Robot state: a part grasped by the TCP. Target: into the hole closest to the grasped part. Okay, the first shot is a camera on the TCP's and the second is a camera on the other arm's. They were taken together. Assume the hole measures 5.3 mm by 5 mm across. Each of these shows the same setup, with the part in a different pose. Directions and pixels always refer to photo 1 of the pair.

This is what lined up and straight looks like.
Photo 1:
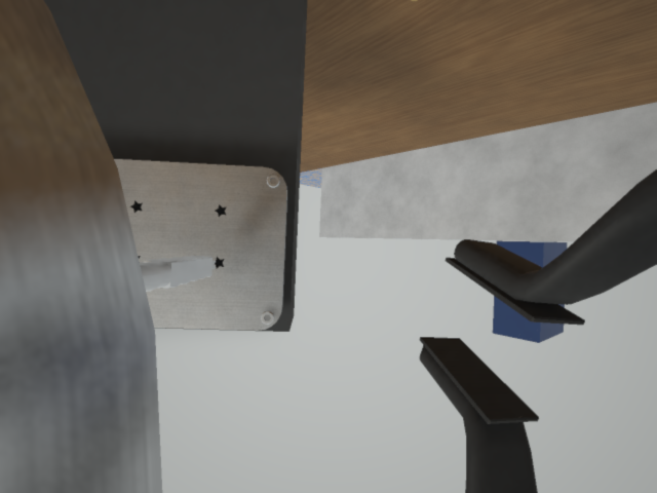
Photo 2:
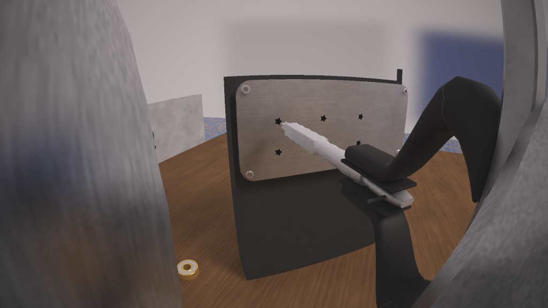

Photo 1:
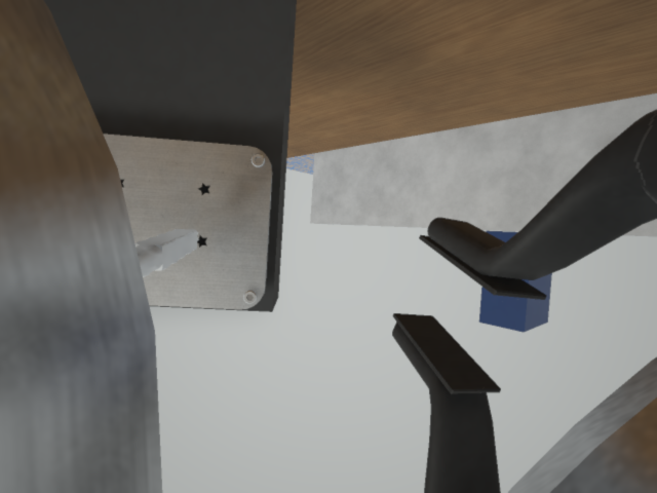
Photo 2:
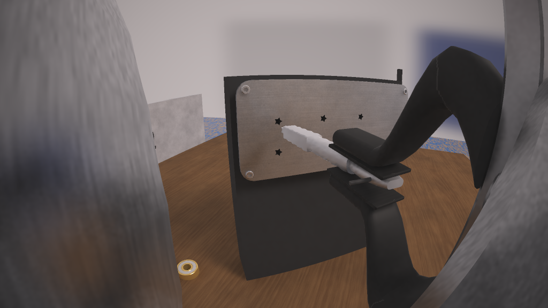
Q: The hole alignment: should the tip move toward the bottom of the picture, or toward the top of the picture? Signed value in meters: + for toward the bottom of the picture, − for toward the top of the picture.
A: 0.002
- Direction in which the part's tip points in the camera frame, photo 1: [-0.14, -0.14, 0.98]
